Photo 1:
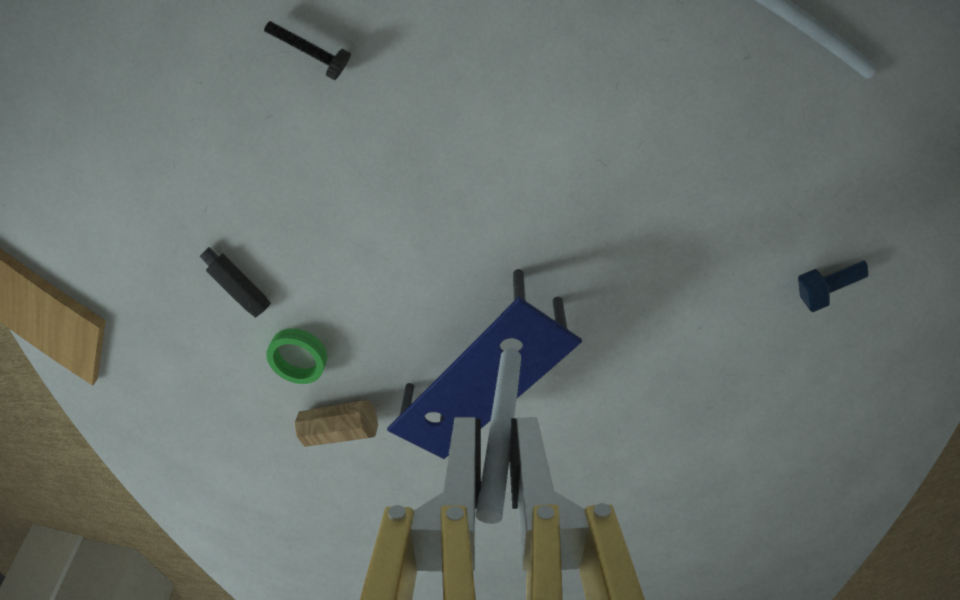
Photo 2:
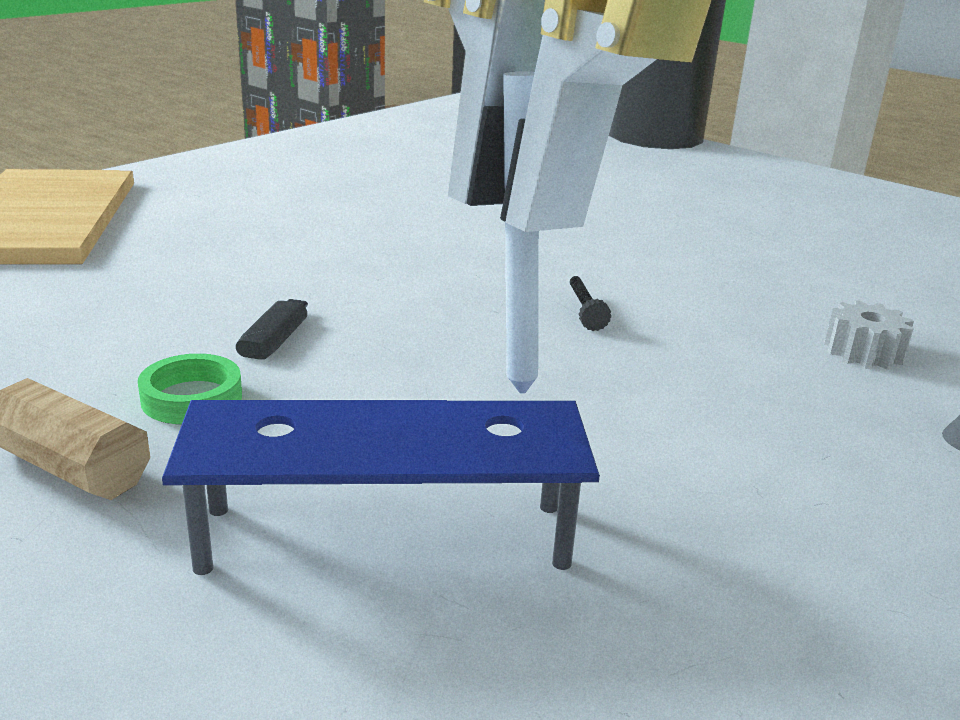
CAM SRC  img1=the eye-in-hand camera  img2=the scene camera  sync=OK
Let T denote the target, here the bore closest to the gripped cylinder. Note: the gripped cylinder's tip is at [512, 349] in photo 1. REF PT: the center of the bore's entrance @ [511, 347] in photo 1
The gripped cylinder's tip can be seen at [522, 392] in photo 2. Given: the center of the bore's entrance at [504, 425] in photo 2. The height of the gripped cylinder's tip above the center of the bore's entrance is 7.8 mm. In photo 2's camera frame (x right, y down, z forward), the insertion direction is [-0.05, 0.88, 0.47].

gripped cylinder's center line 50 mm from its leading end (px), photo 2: [521, 198]
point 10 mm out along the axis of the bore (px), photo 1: [511, 363]
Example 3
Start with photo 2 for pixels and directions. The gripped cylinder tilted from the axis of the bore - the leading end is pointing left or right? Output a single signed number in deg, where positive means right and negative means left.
4.1
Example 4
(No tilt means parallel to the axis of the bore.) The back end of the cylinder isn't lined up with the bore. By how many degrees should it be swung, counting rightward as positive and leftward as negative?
+4.1°
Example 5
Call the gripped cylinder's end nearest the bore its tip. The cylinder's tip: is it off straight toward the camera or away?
Toward, by 3.9°.
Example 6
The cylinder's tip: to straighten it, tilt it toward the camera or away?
Away, by 3.9°.
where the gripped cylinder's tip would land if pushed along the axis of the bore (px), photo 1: [511, 336]
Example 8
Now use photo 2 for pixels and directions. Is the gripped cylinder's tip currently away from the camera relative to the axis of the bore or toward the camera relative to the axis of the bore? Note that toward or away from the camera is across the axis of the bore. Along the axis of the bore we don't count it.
away
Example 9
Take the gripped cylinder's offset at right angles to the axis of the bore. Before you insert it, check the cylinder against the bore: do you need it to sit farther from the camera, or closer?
Closer
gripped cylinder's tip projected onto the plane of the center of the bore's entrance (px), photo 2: [520, 418]
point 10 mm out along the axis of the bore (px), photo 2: [506, 391]
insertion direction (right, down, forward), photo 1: [0.03, -0.57, 0.82]
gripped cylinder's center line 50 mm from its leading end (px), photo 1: [499, 446]
